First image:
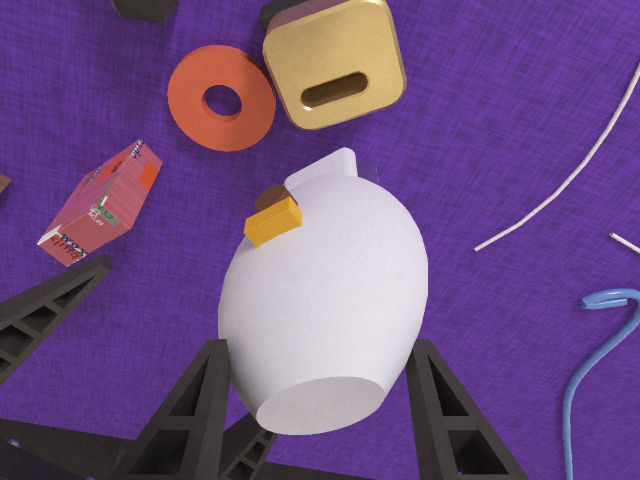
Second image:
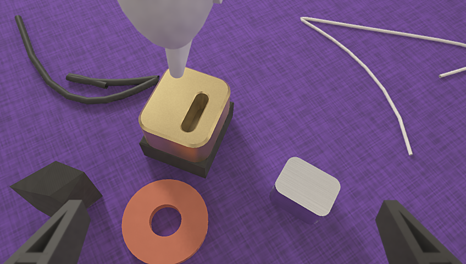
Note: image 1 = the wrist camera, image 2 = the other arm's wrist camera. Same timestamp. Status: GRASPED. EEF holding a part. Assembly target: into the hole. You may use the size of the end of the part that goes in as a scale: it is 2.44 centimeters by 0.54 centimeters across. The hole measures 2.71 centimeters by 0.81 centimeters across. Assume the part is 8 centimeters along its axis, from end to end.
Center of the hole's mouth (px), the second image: [195, 111]
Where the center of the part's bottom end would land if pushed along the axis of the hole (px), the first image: [318, 95]
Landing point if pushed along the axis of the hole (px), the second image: [190, 119]
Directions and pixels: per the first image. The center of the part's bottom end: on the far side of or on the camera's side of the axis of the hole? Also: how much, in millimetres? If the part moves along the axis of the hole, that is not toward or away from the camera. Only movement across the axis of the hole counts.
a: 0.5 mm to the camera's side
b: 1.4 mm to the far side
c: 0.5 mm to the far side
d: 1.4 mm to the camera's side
b
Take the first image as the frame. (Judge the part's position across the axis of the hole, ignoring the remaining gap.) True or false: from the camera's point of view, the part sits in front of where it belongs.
False
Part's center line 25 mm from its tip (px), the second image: [175, 8]
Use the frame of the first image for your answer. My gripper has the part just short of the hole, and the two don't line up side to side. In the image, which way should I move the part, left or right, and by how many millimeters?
Right, 6.0 mm
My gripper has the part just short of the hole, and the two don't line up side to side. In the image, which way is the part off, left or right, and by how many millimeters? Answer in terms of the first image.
Left, 6.0 mm
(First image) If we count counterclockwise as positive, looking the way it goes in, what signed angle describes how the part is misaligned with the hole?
13°
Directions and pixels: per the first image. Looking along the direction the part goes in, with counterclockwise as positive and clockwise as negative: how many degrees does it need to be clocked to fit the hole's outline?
-13°
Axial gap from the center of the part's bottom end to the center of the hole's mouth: 54.9 mm
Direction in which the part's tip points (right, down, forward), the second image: [-0.05, 0.45, 0.89]
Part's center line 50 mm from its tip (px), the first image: [318, 285]
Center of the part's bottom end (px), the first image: [318, 168]
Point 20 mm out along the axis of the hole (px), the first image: [335, 113]
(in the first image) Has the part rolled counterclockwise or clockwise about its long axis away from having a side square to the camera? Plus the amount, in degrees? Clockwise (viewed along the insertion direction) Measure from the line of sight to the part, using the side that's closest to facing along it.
Counterclockwise, 31°
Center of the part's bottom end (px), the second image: [181, 55]
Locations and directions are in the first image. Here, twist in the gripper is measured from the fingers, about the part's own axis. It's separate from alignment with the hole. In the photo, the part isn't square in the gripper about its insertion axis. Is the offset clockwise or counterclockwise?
Counterclockwise
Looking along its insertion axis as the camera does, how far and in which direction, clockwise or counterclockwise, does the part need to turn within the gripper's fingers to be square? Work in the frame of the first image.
It needs to turn 31° clockwise in the fingers.
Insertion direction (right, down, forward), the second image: [-0.05, 0.45, 0.89]
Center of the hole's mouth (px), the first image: [333, 91]
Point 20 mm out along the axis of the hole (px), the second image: [193, 91]
